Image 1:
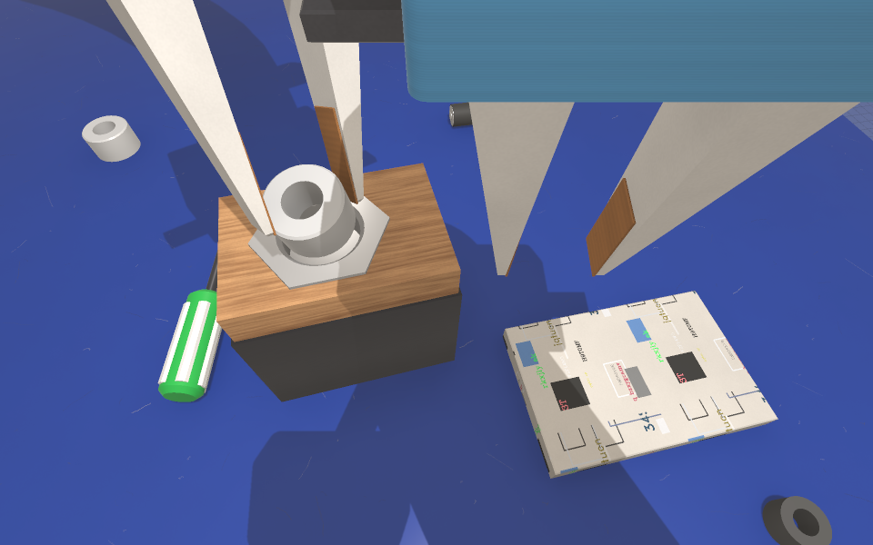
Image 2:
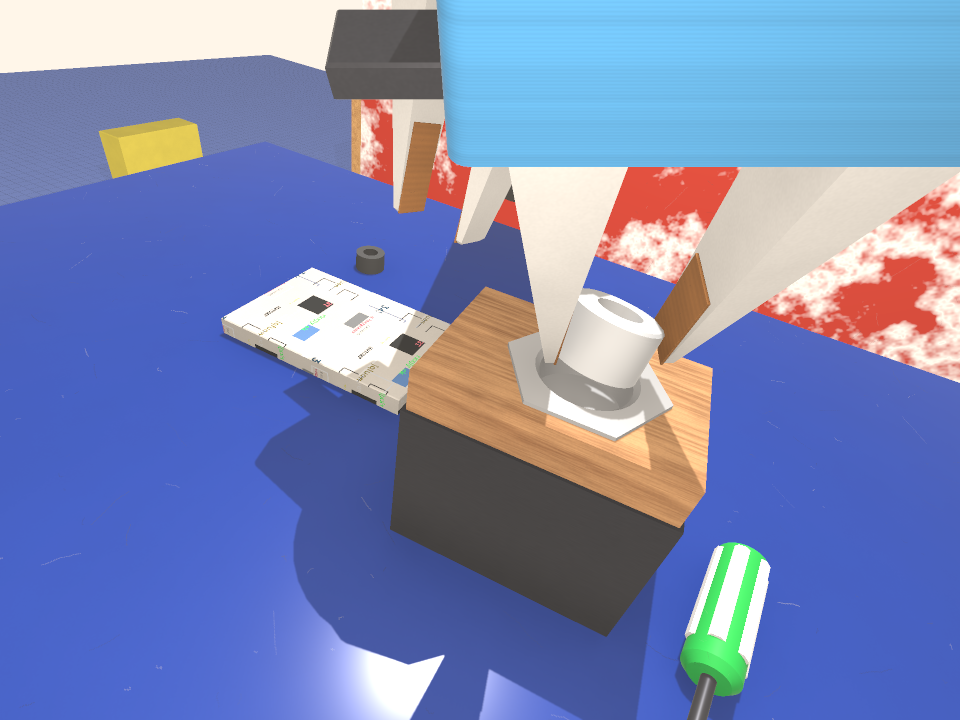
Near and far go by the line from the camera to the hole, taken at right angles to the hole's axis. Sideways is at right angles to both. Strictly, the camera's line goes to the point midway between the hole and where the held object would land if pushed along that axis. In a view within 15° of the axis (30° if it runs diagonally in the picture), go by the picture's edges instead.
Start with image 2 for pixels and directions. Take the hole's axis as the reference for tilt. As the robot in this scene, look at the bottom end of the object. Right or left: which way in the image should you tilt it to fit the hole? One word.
right
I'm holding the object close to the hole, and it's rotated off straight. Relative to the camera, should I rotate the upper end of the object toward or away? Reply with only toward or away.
toward
